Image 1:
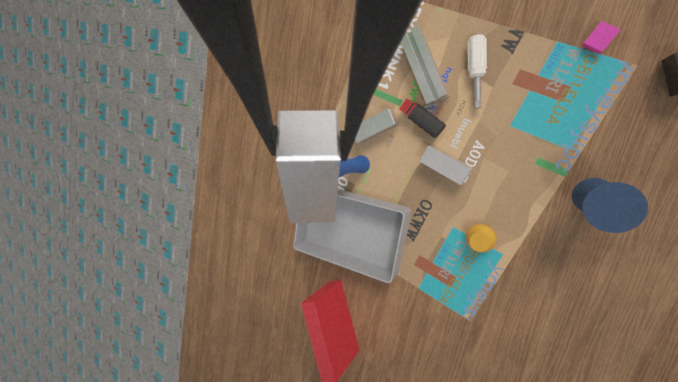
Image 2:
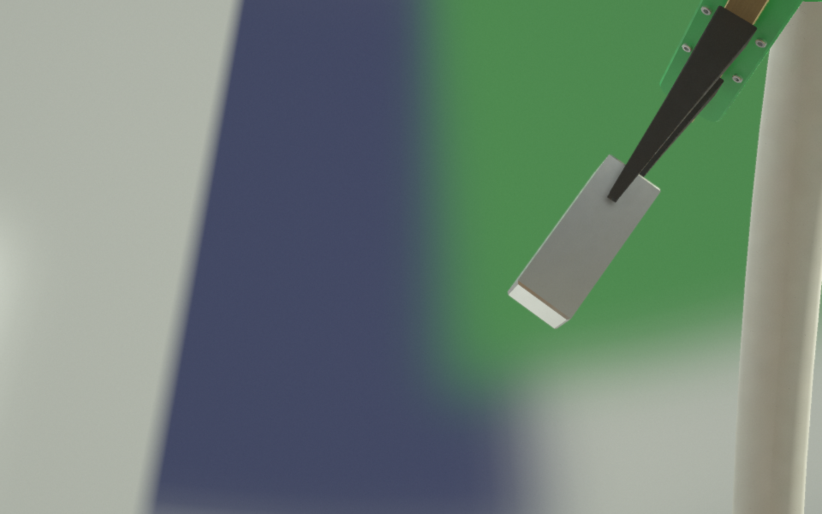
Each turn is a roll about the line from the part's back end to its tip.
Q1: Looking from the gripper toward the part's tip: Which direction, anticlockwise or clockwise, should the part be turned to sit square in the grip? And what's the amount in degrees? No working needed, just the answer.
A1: 6° clockwise
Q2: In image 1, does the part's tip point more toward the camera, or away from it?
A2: away
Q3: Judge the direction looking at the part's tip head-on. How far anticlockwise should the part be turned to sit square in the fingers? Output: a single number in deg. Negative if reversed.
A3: 6
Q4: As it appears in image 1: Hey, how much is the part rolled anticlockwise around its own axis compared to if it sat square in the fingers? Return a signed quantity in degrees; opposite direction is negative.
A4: 6
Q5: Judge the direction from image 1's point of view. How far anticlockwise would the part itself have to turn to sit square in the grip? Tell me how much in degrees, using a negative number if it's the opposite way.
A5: -6
